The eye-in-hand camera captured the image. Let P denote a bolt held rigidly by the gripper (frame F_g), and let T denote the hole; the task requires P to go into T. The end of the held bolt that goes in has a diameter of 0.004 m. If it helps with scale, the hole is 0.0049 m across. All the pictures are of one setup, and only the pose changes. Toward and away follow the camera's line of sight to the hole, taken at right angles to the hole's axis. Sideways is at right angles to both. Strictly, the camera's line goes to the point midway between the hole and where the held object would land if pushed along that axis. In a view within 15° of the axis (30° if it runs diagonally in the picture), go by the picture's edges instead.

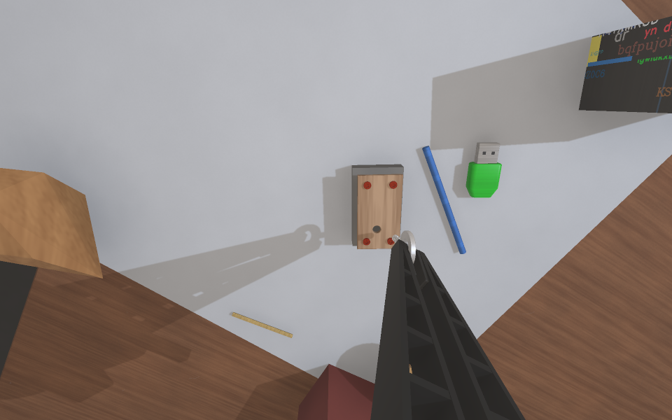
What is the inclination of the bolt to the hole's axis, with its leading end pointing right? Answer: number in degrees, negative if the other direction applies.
-9.2
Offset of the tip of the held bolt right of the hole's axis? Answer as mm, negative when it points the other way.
8.2
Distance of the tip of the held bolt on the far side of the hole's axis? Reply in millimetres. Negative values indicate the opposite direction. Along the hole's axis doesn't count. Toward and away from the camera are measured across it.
3.6
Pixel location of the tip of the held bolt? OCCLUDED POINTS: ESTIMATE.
[395, 237]
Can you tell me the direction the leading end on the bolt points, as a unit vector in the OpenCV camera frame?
[-0.11, -0.18, 0.98]

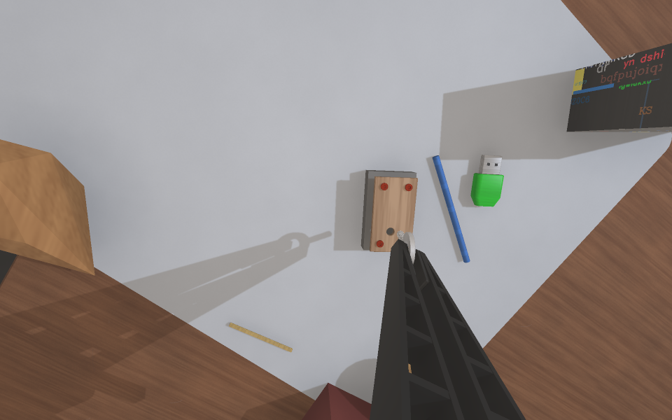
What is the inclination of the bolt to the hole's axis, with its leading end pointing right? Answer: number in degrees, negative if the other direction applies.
4.9
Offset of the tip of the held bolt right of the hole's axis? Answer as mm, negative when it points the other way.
1.6
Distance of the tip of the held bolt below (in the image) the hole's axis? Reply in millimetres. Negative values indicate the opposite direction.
-3.0
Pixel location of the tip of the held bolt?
[400, 233]
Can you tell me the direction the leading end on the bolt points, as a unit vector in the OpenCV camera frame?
[0.00, -0.33, 0.94]

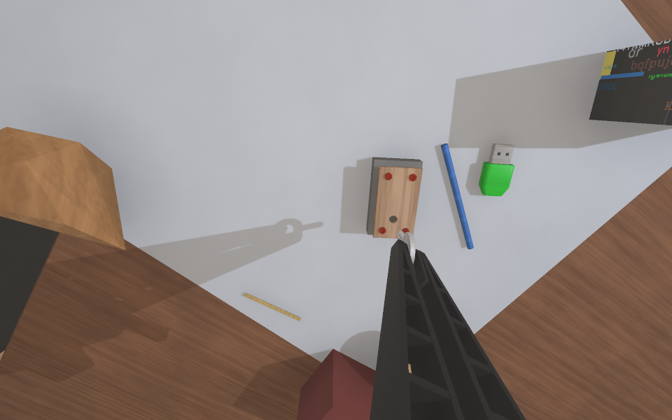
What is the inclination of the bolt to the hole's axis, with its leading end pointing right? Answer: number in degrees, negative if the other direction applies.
0.0
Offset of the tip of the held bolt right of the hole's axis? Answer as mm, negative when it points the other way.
0.0
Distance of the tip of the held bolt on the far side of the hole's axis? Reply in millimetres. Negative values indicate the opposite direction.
0.0
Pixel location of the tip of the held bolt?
[400, 233]
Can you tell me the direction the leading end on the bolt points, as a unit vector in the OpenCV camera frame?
[0.00, -0.33, 0.94]

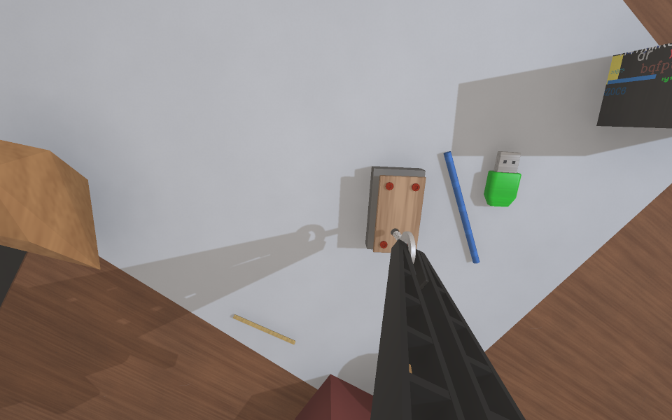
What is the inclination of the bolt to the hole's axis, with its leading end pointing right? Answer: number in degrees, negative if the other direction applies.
-2.2
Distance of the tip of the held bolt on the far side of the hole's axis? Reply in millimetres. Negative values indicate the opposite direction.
-1.9
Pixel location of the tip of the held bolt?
[396, 233]
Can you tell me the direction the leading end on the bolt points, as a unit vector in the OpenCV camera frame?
[-0.09, -0.31, 0.95]

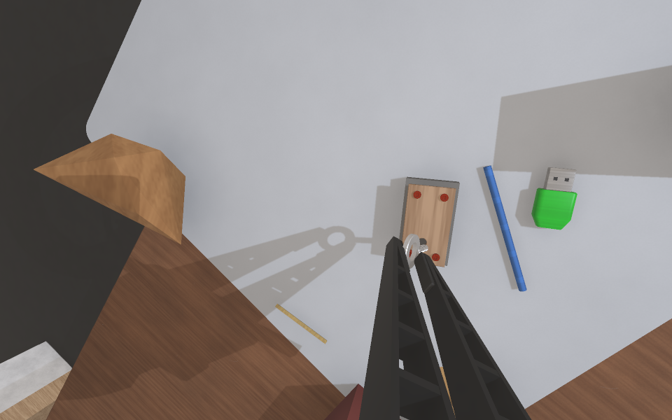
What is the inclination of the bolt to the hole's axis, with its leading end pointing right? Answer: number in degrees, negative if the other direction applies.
19.3
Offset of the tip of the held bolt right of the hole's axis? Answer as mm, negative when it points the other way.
1.7
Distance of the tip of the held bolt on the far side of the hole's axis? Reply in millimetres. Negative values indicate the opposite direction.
0.5
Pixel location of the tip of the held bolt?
[424, 248]
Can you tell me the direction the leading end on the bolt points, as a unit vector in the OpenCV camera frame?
[0.58, 0.02, 0.81]

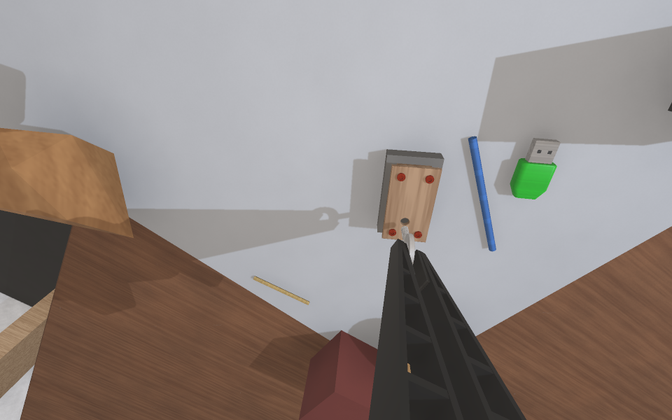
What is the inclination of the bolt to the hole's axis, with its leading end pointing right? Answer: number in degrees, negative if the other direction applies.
-1.1
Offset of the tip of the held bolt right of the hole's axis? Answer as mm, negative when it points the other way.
-0.7
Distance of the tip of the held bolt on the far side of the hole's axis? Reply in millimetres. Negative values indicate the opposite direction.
0.9
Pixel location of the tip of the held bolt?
[404, 228]
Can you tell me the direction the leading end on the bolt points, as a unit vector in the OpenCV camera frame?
[0.08, -0.51, 0.86]

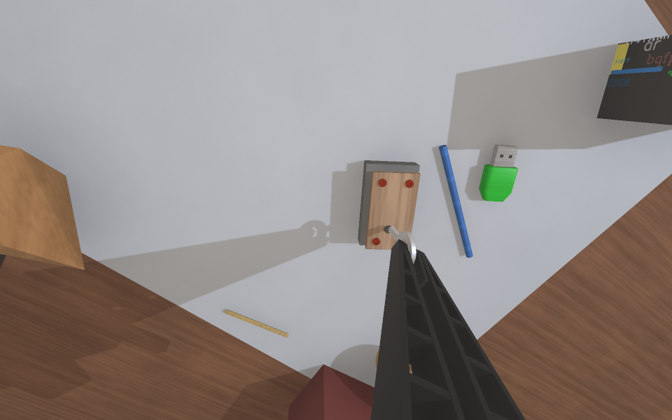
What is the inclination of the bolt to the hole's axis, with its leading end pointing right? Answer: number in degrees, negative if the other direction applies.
-5.6
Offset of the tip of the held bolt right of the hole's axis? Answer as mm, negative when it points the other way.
1.9
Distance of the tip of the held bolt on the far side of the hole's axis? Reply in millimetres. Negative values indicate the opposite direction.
-1.3
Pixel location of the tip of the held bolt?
[391, 229]
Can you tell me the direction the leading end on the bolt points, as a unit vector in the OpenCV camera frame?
[-0.21, -0.43, 0.88]
